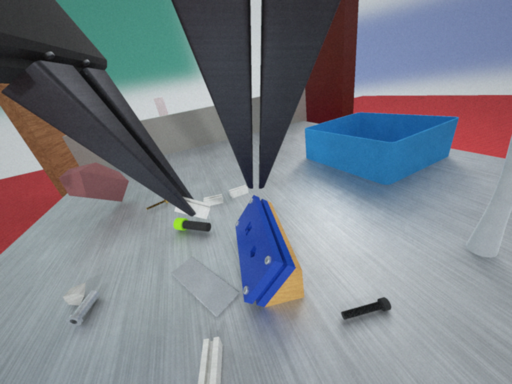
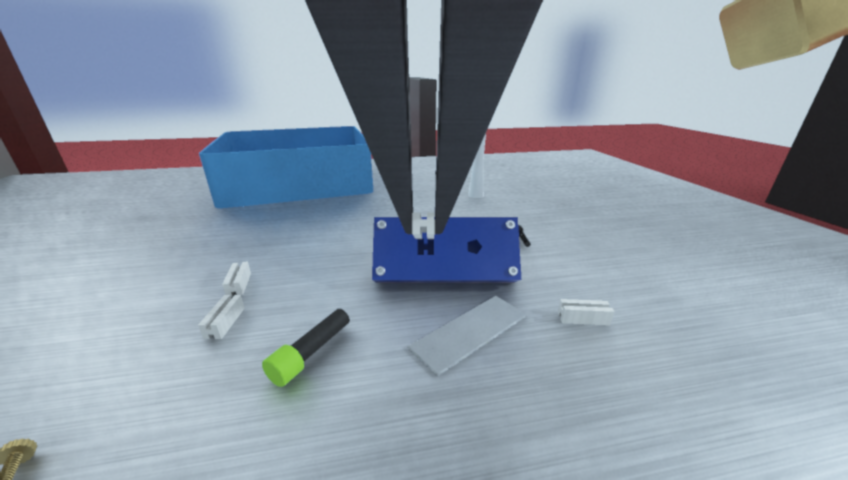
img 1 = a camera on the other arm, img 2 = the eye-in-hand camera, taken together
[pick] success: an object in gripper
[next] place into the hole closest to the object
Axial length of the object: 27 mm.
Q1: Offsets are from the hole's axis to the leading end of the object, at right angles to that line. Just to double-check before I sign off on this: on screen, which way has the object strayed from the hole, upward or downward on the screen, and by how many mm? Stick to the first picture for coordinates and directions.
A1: Upward, 1.2 mm
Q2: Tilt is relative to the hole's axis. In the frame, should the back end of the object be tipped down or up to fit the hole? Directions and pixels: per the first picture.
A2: up
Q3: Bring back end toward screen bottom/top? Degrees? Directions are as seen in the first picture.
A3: Toward screen top, 7°
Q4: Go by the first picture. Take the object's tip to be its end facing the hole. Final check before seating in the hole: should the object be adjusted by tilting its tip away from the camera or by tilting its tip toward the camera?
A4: It should be adjusted by tilting its tip 5° away from the camera.
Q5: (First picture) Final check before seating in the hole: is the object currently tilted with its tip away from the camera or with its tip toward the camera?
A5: It is tilted with its tip 5° toward the camera.
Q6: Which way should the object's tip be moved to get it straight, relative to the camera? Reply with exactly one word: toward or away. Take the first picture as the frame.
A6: away
